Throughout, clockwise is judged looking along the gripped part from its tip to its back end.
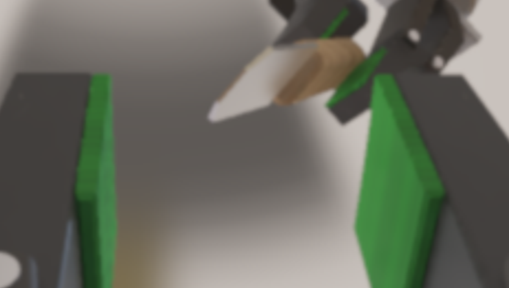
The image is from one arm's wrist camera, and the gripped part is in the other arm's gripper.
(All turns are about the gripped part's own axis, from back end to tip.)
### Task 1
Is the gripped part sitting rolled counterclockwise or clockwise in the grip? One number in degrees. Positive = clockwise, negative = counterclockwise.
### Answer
-6
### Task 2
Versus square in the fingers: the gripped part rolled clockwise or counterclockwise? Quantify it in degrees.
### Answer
counterclockwise, 6°
